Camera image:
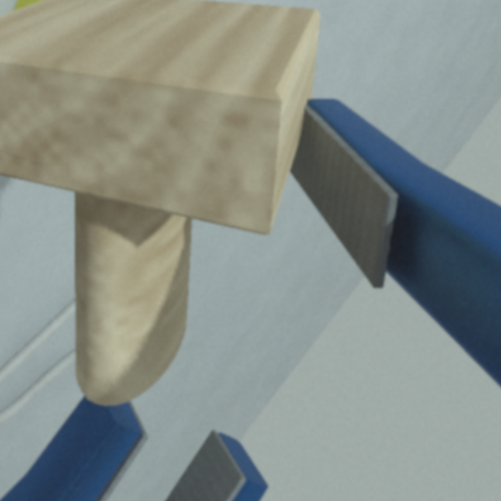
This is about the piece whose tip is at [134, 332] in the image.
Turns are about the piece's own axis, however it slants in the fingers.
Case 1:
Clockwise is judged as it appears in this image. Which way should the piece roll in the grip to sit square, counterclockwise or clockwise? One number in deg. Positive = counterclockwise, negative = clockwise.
25
